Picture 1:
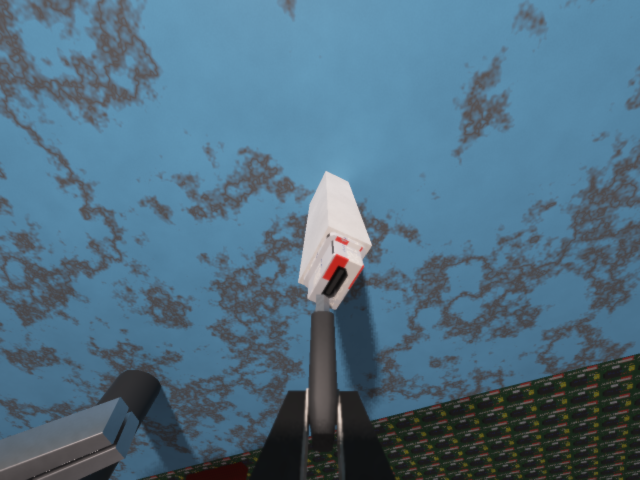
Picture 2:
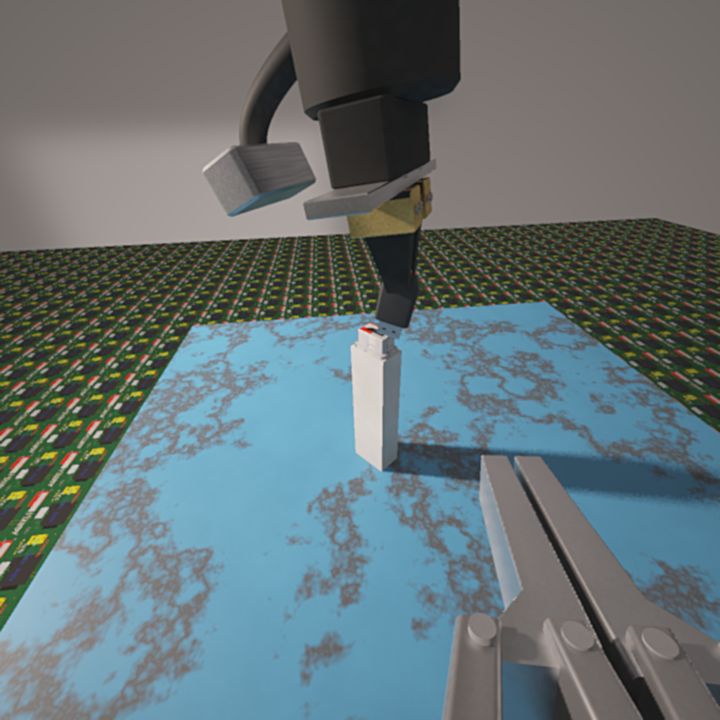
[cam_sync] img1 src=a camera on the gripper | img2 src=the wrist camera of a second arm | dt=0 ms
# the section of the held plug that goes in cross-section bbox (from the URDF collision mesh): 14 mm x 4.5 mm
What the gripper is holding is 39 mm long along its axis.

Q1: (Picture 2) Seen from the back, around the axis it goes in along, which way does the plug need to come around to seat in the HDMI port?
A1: Clockwise
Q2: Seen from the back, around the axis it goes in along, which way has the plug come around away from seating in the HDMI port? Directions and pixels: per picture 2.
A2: Counterclockwise
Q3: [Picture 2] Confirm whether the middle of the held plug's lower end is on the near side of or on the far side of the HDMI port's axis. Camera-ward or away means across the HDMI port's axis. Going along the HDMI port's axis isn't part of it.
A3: near side
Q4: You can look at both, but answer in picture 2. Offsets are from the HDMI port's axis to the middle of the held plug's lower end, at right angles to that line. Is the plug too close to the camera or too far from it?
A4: Too close
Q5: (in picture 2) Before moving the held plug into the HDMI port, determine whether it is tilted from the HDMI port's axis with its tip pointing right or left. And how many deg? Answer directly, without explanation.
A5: left, 11 degrees
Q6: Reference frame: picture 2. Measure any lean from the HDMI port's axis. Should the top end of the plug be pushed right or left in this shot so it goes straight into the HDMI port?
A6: Left.
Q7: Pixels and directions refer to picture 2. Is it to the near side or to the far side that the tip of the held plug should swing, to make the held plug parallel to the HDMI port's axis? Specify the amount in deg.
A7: near side, 3 degrees
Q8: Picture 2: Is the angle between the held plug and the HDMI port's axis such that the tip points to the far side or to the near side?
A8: far side
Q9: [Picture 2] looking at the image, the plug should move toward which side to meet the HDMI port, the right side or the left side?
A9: the left side
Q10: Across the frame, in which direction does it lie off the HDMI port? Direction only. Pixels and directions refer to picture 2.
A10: right
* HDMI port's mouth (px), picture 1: x=334, y=283
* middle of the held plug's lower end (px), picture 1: x=322, y=307
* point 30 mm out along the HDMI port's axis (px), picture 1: x=340, y=358
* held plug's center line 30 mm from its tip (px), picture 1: x=322, y=399
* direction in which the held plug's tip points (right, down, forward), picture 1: [0.01, -0.61, 0.79]
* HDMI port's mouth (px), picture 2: x=376, y=331
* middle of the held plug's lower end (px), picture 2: x=388, y=334
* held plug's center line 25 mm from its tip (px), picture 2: x=397, y=297
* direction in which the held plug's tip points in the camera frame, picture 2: [-0.16, 0.79, 0.59]
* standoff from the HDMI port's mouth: 0.15 cm
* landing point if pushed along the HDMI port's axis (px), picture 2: x=388, y=336
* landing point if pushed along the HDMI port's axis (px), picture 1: x=322, y=304
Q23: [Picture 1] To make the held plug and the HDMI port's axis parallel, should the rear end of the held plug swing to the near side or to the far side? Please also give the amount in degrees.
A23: near side, 11 degrees
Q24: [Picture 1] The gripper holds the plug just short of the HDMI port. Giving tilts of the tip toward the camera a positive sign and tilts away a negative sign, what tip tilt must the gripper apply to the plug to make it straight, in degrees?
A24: -11°
